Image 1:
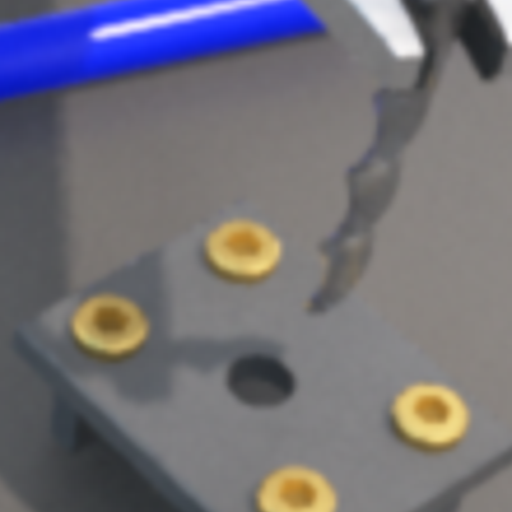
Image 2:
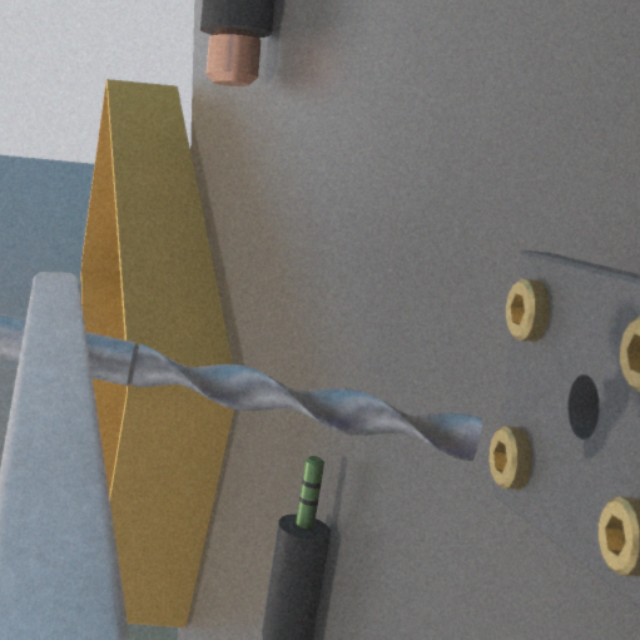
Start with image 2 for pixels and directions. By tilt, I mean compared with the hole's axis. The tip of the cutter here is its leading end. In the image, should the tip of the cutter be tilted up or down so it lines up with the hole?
up
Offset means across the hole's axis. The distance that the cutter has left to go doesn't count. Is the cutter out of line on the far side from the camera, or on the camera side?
On the far side from the camera, 2.6 mm.
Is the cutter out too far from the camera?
Yes
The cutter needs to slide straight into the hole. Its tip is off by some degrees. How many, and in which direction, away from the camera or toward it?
10 degrees, toward the camera.
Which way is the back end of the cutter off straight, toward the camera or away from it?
Away from the camera, by 10°.
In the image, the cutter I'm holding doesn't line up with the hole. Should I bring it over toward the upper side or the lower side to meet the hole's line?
upper
